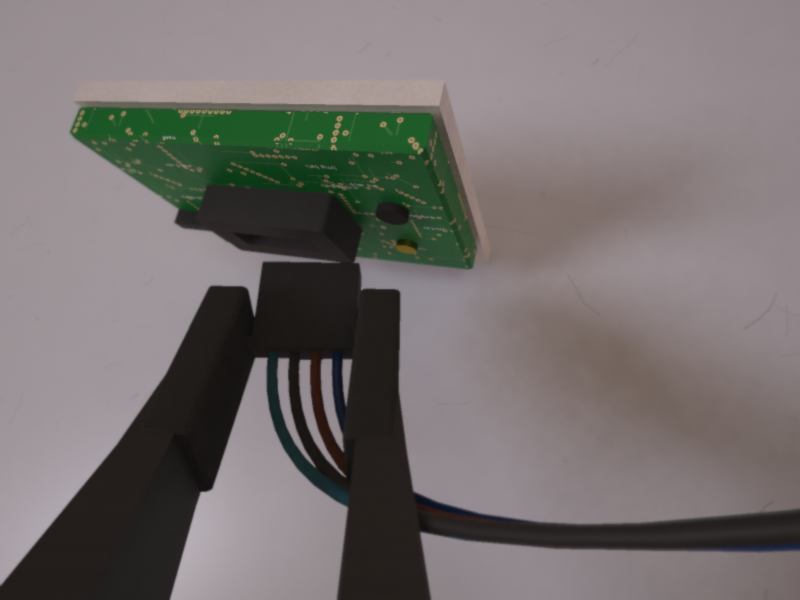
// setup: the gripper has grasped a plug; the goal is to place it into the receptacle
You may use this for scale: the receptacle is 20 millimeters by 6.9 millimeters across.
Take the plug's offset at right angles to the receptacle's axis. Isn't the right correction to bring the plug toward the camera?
No
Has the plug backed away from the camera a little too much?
No
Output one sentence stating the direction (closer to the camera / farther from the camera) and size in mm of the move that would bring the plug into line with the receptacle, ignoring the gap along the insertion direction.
Move it 10.1 mm farther from the camera.
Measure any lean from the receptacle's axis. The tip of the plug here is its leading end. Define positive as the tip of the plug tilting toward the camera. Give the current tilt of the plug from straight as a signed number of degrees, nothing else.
-12.8
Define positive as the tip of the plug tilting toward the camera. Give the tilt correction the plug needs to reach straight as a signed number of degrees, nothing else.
12.8
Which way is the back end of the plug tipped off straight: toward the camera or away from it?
The back end is tipped toward the camera.
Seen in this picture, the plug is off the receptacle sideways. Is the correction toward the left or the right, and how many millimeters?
Toward the left, 9.0 mm
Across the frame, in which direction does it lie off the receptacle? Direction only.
right
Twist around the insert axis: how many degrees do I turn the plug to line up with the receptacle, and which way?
14.6°, counterclockwise
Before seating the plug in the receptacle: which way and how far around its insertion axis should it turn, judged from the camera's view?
counterclockwise 14.6°
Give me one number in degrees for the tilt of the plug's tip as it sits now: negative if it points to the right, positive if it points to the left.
+7.7°
